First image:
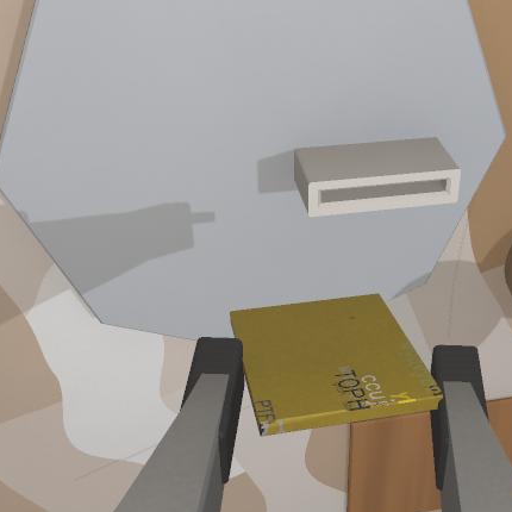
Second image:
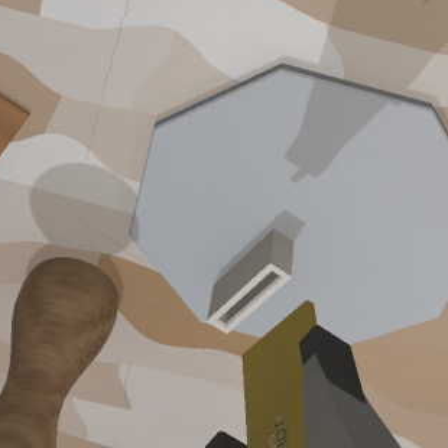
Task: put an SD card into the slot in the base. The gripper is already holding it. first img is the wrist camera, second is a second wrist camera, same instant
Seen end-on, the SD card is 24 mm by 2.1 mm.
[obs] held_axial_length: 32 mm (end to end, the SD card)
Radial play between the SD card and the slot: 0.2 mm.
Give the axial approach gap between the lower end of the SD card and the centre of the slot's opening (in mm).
26.8 mm

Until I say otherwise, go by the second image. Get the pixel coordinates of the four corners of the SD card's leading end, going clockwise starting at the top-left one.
(241, 353), (306, 299), (313, 302), (249, 356)

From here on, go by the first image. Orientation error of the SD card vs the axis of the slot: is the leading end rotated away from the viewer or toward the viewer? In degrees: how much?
away, 10°

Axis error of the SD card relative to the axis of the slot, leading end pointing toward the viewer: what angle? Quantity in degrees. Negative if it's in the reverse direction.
-10

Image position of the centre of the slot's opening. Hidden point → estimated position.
(385, 192)

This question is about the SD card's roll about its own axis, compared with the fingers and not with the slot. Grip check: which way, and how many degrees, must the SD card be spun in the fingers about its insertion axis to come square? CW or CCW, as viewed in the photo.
CW 3°

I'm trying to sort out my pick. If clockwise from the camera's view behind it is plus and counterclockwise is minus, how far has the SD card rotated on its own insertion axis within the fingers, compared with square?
-3°

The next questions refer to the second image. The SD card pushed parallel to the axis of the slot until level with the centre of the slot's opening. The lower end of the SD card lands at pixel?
(283, 249)

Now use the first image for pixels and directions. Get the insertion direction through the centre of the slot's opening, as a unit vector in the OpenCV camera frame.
[-0.25, -0.56, 0.79]

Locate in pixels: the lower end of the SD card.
(305, 307)

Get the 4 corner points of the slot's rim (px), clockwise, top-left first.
(321, 193), (448, 181), (446, 192), (321, 204)

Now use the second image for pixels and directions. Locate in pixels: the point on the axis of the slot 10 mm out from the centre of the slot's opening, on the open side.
(244, 327)

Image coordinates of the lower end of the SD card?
(276, 328)

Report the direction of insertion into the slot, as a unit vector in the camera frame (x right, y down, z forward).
[0.13, -0.52, 0.84]

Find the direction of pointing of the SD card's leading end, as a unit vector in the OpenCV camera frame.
[-0.03, -0.61, 0.79]

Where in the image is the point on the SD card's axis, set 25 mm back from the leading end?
(287, 430)

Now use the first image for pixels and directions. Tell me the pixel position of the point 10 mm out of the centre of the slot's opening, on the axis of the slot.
(400, 220)

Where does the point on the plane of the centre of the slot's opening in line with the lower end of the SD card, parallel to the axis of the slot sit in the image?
(276, 221)

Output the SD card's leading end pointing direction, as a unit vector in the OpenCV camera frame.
[-0.25, -0.40, 0.88]

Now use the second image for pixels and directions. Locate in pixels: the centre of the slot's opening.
(247, 299)

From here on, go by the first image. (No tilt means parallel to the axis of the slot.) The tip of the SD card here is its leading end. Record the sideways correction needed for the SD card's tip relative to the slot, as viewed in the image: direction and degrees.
Right, 4°

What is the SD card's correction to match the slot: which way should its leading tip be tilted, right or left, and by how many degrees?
Right, 4 degrees

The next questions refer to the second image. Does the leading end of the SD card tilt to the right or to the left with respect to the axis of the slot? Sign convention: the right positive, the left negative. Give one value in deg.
-9

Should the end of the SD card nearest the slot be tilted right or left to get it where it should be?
right
